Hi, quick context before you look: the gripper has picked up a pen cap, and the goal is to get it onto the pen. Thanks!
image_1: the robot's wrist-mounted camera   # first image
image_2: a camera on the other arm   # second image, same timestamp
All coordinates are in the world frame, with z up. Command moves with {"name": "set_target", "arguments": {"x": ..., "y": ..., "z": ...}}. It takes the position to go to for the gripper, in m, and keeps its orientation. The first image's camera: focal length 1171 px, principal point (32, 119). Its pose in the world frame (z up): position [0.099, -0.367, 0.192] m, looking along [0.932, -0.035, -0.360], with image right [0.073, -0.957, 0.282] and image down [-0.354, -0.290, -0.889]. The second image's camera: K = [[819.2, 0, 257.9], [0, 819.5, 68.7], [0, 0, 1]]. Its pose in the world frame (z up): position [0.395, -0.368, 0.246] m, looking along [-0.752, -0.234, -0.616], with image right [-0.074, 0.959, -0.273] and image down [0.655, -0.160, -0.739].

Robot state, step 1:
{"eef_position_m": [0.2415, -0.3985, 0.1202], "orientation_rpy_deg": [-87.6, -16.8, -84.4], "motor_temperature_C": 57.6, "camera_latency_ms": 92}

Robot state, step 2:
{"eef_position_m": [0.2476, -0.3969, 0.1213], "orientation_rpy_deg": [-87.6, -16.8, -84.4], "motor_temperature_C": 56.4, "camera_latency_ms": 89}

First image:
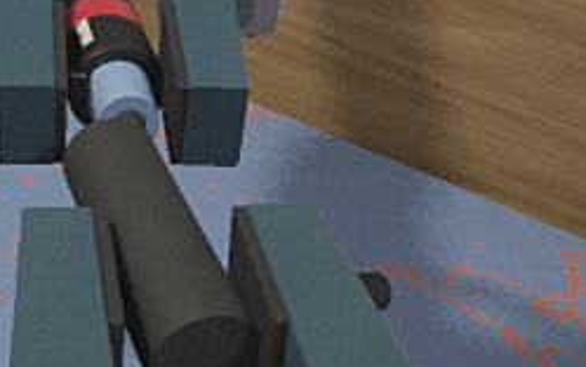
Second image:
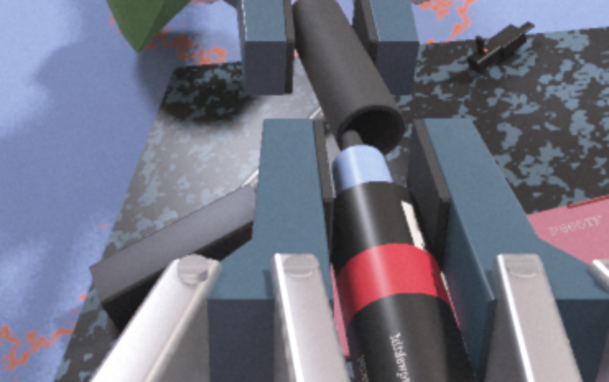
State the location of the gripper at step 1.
[0.2415, -0.3985, 0.1202]

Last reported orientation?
[-87.6, -16.8, -84.4]
